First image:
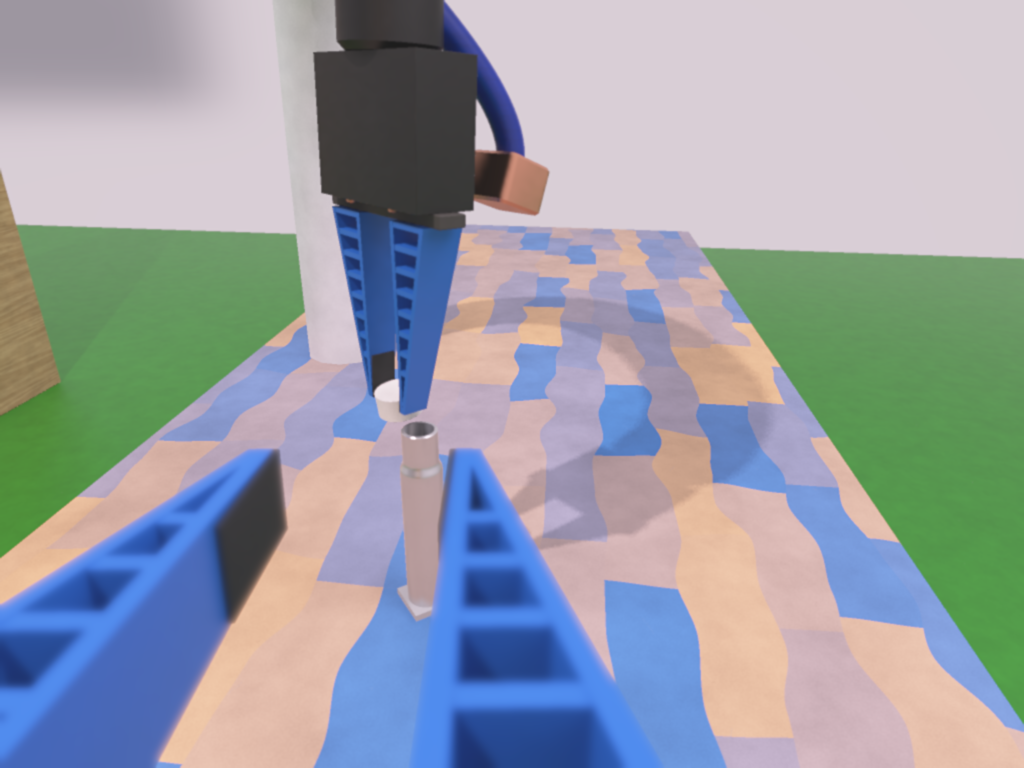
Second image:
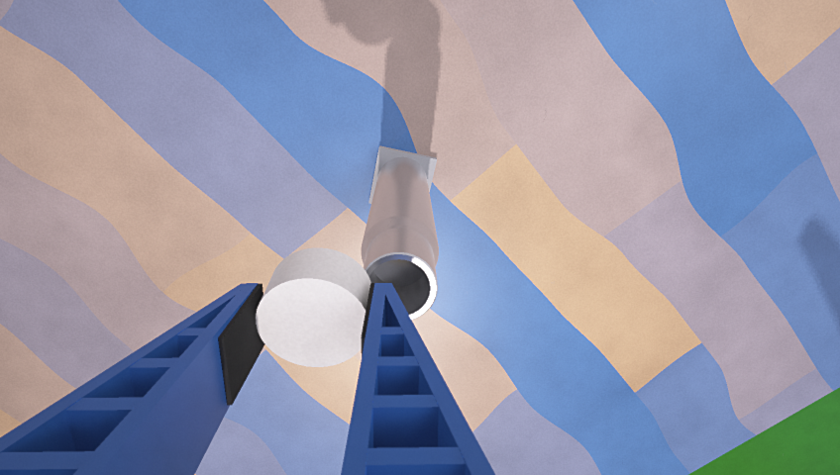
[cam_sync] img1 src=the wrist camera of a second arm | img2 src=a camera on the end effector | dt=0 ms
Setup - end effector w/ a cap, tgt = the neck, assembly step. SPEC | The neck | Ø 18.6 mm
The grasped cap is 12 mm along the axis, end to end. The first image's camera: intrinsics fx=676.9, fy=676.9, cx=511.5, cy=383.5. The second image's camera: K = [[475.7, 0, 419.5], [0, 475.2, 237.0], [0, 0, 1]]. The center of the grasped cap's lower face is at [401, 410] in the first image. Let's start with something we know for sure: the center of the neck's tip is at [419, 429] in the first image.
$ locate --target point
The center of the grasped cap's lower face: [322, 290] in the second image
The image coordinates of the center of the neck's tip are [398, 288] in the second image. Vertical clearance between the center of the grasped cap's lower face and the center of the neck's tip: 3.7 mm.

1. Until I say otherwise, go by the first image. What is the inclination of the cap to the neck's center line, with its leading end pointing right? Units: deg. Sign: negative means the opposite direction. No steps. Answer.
7
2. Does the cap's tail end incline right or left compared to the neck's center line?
Left
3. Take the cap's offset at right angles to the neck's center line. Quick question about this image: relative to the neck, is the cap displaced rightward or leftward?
It's displaced leftward.
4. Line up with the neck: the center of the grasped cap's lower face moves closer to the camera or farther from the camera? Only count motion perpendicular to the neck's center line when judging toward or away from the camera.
Closer
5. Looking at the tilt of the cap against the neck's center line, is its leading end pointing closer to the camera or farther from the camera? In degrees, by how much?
4 degrees farther
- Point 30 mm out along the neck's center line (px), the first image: [416, 374]
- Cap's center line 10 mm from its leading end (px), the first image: [398, 393]
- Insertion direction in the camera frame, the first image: [-0.01, 0.91, 0.41]
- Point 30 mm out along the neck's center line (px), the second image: [396, 364]
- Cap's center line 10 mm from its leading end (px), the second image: [314, 318]
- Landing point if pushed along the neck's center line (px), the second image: [324, 283]
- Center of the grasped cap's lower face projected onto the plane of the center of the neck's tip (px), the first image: [401, 416]
